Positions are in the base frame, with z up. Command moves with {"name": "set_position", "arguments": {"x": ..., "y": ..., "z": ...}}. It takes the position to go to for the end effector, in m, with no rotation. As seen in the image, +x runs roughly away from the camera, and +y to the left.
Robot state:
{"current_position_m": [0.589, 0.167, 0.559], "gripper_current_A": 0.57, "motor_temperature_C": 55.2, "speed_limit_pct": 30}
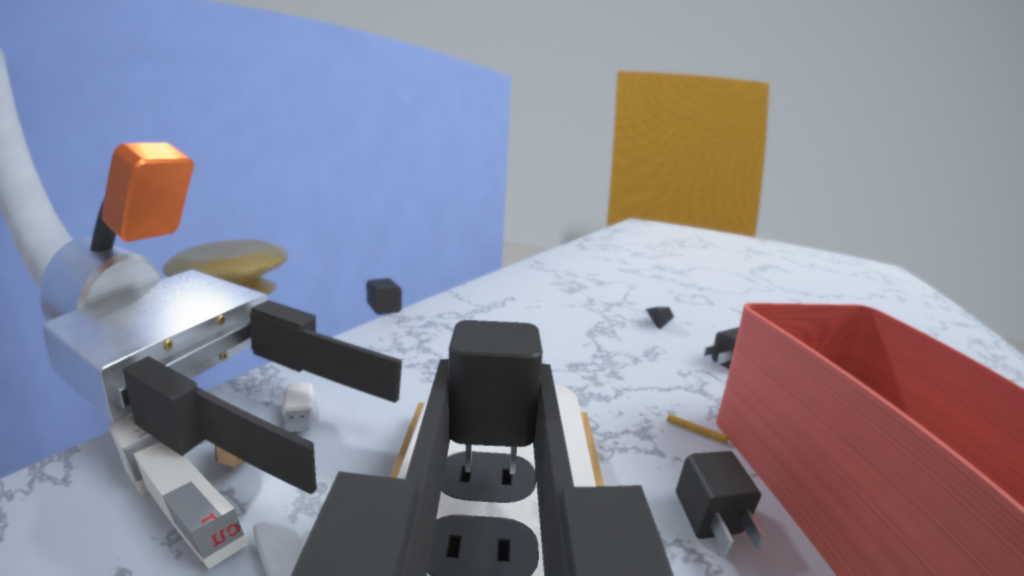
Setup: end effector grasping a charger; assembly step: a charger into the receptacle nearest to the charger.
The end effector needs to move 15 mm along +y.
{"name": "set_position", "arguments": {"x": 0.589, "y": 0.182, "z": 0.559}}

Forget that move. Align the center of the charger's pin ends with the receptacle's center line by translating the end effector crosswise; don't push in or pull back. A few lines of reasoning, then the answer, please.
Now at [0.589, 0.167, 0.559]
Move by [0.005, 0.000, 0.000]
x: 0.589 + 0.005 = 0.594
y: 0.167 + 0.000 = 0.167
z: 0.559 + 0.000 = 0.559
=> {"name": "set_position", "arguments": {"x": 0.594, "y": 0.167, "z": 0.559}}
